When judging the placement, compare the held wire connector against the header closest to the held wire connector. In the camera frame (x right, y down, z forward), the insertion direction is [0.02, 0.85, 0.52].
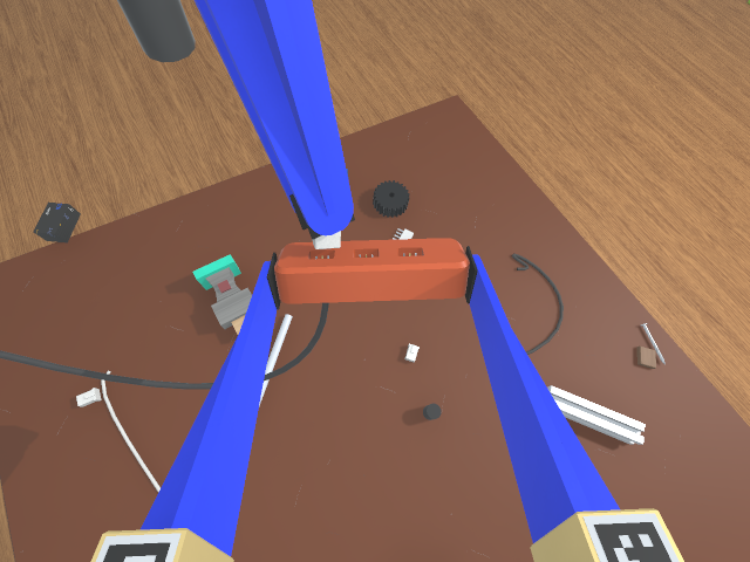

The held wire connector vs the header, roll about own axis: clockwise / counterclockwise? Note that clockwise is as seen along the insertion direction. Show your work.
Across its tip, its midline runs from (313, 246) to (338, 244)
Matched to the header, that would run from (313, 244) to (339, 245)
So it's rolled about 16° counterclockwise
Answer: counterclockwise
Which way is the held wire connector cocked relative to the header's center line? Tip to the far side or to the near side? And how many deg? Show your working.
If it were straight, the held wire connector would be seen about 64° from end-on
It's seen about 66° from end-on
Its tail end leans 66 - 64 = 2° to the far side, so its tip points to the near side
Answer: near side, 2°
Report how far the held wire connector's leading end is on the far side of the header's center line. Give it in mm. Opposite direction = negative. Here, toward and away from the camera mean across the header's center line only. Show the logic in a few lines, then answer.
Tip at (326, 245), header at (321, 254)
Gap along the axis ≈ 3.4 mm
Pushed straight in, it lands at (327, 252)
Its miss has a component of 1.3 px to the far side
Scale that way ≈ 1.08 px/mm
Offset = 1.3 / 1.08 = 1.2 mm
Answer: 1.2
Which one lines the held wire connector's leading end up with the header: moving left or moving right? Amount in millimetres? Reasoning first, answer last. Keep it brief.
Tip at (326, 245), header at (321, 254)
Gap along the axis ≈ 3.4 mm
Pushed straight in, it lands at (327, 252)
Its miss has a component of 5.7 px right
Scale that way ≈ 2.41 px/mm
Offset = 5.7 / 2.41 = 2.4 mm
Answer: left, 2.4 mm
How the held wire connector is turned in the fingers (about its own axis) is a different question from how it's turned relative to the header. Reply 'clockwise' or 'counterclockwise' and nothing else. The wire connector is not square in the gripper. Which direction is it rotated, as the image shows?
clockwise
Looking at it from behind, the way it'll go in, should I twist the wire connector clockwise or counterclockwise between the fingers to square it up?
counterclockwise
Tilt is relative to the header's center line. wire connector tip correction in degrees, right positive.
5
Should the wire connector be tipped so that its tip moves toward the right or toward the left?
Its tip should move toward the right.
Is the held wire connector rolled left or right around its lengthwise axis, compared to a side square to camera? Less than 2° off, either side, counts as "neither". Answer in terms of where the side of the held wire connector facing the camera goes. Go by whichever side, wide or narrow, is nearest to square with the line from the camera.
right
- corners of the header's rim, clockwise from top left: (309, 250), (335, 249), (333, 258), (307, 259)
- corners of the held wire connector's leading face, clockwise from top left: (312, 242), (336, 241), (340, 248), (315, 250)
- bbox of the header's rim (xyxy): [307, 249, 335, 259]
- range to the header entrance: 15.3 cm
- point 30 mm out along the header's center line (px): (313, 183)
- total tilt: 5°
